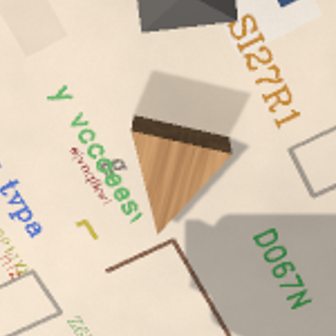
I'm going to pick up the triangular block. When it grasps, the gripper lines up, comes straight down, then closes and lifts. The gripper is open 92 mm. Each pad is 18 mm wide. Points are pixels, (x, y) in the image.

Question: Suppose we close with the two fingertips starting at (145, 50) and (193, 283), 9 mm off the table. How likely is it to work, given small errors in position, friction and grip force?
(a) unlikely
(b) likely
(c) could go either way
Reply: c
